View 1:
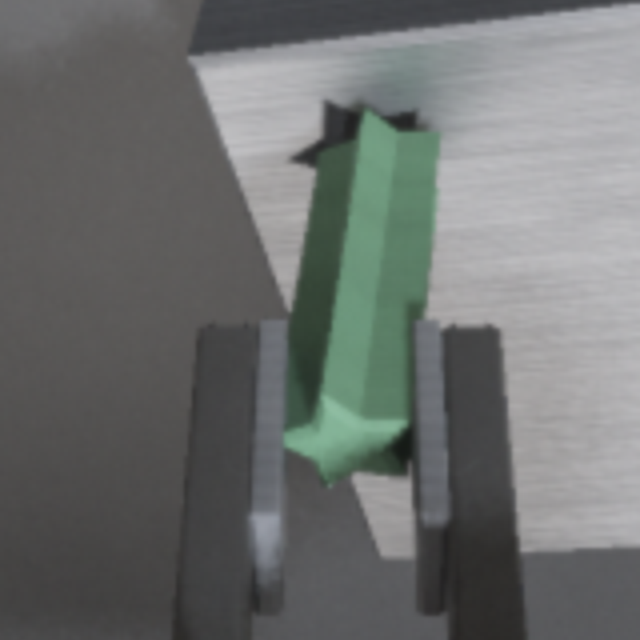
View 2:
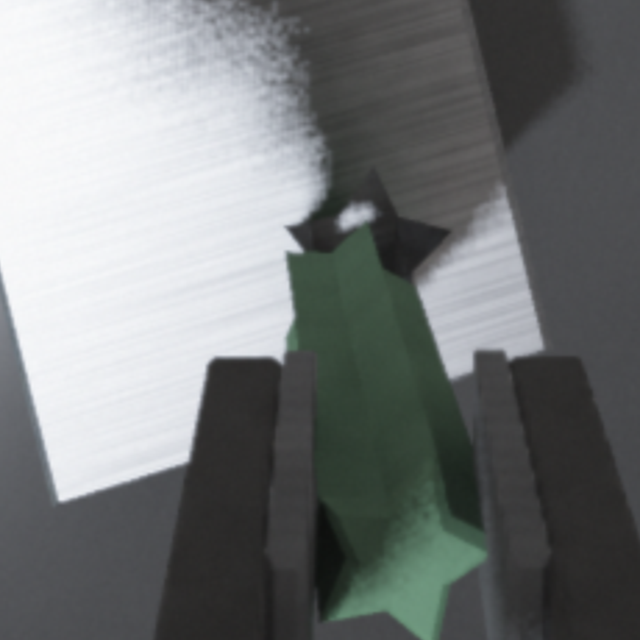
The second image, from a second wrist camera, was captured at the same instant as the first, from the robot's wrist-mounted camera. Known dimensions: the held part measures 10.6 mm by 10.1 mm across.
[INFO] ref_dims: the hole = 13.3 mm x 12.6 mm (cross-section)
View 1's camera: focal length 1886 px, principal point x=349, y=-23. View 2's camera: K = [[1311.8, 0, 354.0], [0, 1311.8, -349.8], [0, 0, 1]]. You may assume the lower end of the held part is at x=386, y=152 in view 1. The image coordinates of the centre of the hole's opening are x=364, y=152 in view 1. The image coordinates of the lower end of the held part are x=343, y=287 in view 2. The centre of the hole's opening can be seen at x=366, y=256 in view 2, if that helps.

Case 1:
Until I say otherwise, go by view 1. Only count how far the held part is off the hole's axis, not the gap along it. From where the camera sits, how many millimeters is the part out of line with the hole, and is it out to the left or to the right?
1.8 mm, to the right
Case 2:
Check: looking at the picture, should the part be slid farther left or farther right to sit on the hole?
Farther left
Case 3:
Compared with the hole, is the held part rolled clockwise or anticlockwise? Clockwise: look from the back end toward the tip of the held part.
Clockwise
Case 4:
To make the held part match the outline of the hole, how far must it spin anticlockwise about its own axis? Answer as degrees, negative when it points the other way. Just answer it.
14
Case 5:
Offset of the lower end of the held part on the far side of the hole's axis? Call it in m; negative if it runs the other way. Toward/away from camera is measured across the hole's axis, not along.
-0.0018
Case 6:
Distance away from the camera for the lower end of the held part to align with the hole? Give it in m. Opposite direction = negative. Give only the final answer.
0.0018
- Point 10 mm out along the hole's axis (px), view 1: x=351, y=238
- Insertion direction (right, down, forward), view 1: [0.11, -0.62, 0.78]
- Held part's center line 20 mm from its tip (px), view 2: x=378, y=443
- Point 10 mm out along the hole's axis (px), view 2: x=384, y=320
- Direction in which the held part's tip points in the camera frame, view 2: [-0.12, 0.01, 0.99]
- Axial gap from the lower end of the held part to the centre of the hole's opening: 0.0015 m
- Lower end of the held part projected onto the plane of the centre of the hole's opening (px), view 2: x=341, y=278
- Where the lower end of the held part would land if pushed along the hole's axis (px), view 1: x=388, y=140
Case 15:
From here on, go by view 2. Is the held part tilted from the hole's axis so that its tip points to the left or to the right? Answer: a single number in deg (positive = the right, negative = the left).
0
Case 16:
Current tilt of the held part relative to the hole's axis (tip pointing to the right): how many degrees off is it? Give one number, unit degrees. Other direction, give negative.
0
